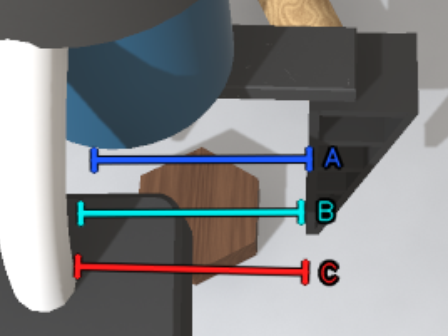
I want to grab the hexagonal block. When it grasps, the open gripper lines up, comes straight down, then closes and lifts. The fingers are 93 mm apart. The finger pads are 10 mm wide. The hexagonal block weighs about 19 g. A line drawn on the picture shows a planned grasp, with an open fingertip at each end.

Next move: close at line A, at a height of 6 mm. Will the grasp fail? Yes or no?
Yes
